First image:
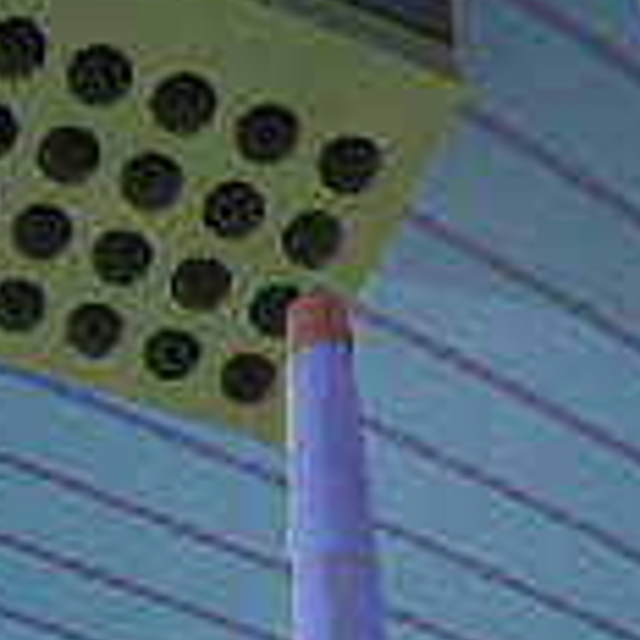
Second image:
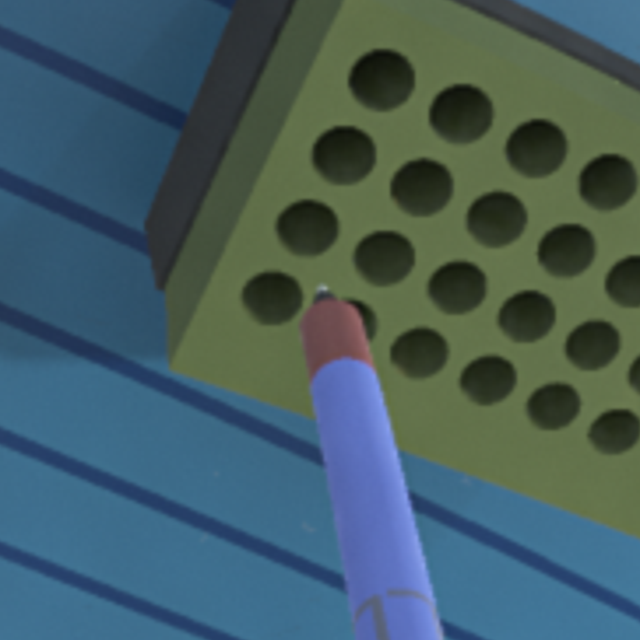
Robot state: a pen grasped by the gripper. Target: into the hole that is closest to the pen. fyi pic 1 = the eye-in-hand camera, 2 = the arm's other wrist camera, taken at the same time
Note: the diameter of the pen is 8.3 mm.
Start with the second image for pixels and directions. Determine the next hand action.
It's lined up and straight, so guide it straight in.
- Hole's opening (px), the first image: (313, 240)
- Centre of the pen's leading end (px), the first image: (316, 286)
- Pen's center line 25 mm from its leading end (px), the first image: (321, 366)
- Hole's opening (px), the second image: (307, 228)
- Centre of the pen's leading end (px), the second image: (321, 288)
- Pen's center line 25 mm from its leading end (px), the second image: (342, 379)
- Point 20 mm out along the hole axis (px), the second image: (322, 288)
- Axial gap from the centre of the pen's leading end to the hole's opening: 19 mm
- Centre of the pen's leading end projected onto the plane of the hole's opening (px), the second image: (307, 231)
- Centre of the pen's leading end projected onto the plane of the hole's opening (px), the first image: (314, 237)
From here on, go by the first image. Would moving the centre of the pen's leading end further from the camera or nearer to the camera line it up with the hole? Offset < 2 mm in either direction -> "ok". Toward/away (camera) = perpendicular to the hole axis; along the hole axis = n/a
ok
